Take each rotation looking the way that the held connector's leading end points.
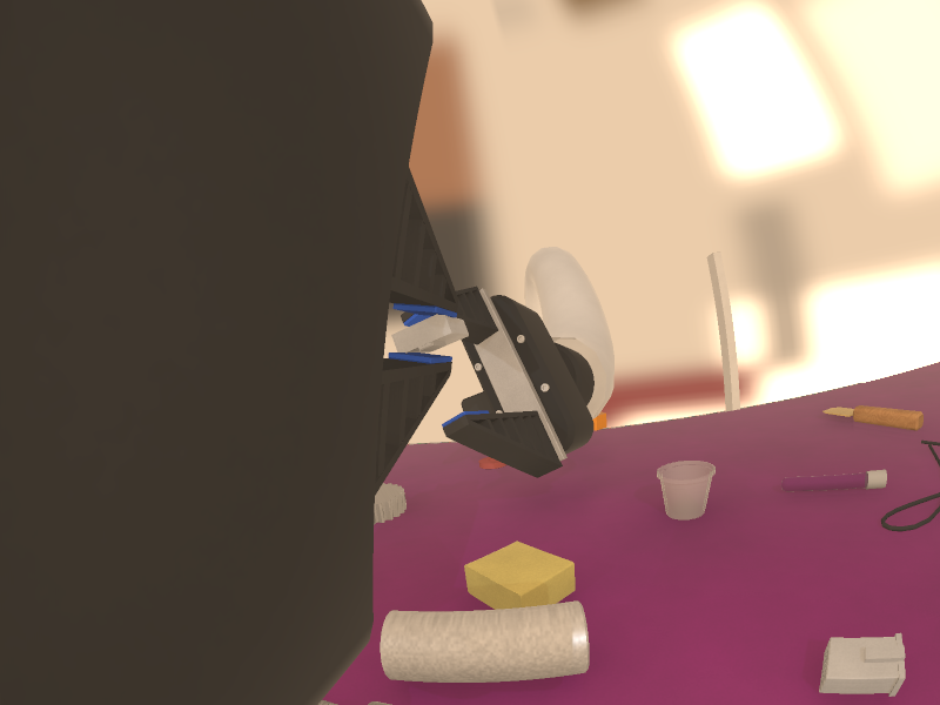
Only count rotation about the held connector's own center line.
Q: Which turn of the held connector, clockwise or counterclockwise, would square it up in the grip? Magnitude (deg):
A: Clockwise, 28°
